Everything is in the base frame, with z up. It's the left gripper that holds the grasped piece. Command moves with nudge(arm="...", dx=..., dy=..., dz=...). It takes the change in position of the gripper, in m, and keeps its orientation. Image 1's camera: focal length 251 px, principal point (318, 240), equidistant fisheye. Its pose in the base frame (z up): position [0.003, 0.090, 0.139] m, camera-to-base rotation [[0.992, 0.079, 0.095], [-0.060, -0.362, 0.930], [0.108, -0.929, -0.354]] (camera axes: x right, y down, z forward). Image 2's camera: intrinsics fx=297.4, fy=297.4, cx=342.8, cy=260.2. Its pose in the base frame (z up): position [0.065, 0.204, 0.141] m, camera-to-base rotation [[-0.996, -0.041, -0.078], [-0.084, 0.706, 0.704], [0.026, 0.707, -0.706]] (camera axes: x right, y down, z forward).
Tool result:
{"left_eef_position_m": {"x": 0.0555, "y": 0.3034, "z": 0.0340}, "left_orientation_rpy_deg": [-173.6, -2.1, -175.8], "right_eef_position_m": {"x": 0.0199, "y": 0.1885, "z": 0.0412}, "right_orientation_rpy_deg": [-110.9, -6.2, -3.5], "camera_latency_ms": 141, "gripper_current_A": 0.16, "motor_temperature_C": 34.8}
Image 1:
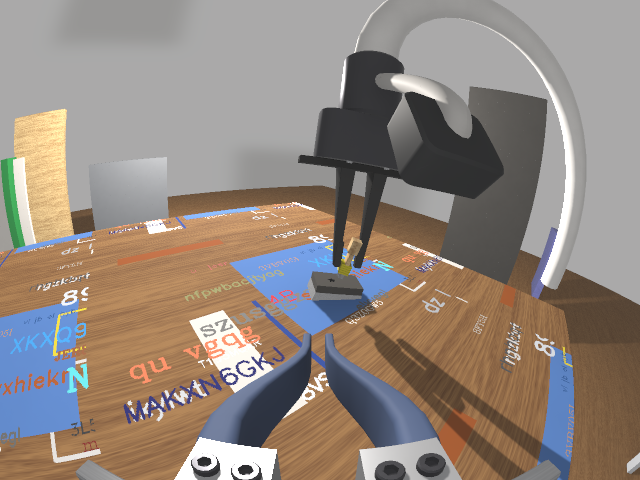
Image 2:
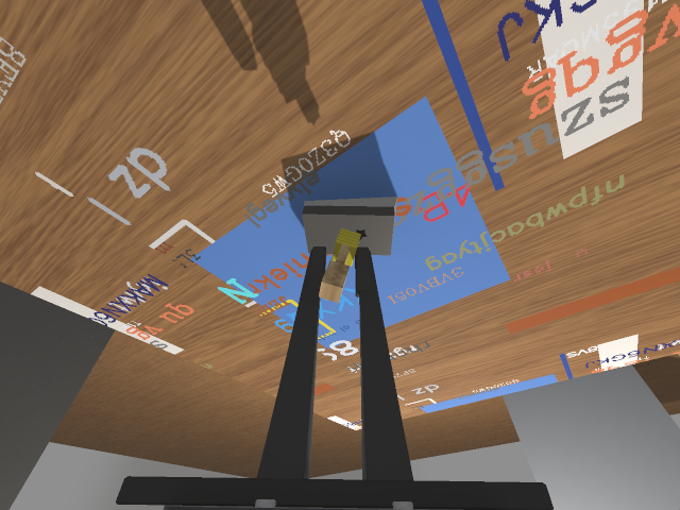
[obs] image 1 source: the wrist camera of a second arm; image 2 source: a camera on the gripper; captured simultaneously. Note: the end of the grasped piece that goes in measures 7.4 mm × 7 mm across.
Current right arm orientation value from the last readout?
[-110.9, -6.2, -3.5]

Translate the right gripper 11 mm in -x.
nudge(arm="right", dx=-0.0110, dy=0.0000, dz=0.0000)
